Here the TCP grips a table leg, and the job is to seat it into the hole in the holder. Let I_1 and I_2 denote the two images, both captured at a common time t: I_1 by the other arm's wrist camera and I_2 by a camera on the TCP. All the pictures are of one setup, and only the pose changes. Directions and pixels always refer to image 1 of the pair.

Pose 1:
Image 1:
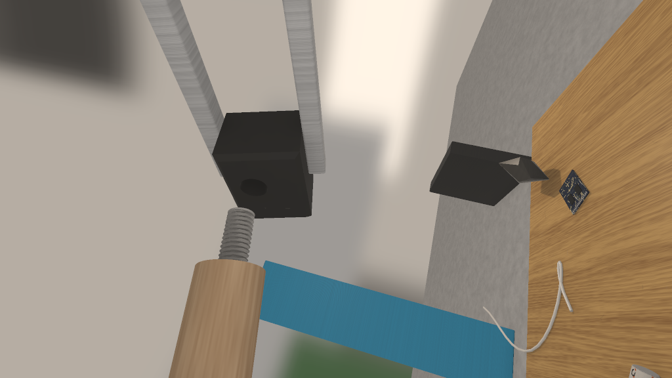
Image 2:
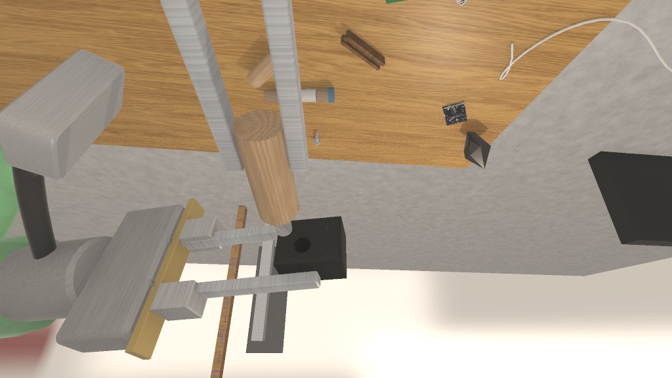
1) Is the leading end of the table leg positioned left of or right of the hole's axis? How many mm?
Left, 2.5 mm
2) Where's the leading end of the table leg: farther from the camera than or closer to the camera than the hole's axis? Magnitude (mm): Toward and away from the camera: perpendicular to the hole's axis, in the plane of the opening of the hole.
Closer, 6.7 mm
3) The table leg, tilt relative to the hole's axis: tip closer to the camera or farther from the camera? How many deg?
Closer, 8°
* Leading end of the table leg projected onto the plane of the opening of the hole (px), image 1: x=249, y=176
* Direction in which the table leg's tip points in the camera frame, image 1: [0.00, -0.85, 0.52]

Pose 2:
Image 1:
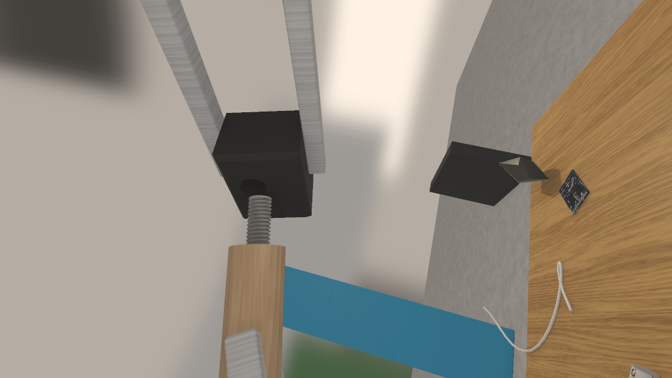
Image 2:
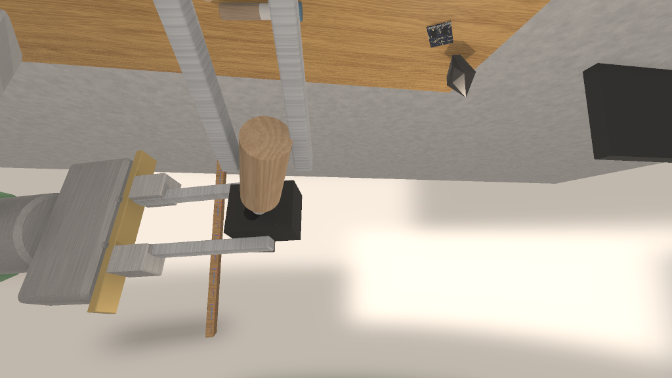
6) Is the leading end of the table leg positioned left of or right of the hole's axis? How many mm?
Right, 3.5 mm
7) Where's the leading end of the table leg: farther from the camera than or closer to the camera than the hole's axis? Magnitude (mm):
Farther, 4.0 mm
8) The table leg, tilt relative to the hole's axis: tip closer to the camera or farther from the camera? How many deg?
Closer, 20°
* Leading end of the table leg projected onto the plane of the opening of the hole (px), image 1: x=261, y=194
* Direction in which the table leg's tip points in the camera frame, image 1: [-0.03, -0.95, 0.31]
